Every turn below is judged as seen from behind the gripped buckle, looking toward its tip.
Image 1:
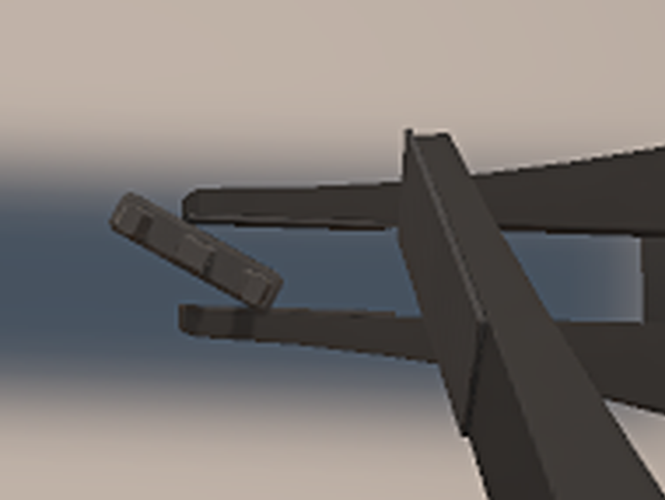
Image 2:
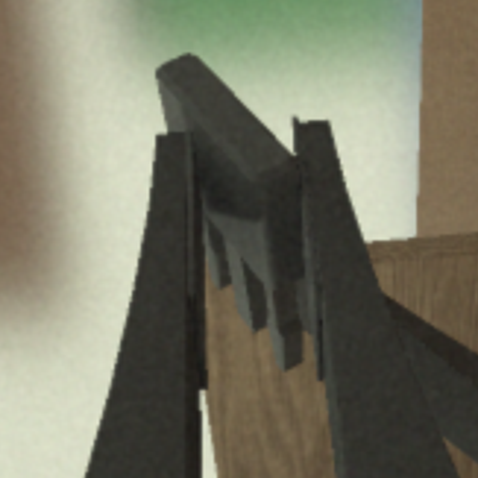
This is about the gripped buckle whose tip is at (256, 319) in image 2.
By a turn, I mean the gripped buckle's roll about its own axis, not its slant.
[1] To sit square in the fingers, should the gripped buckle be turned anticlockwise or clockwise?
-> clockwise
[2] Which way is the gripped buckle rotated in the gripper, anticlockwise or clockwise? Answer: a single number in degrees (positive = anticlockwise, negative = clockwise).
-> 27
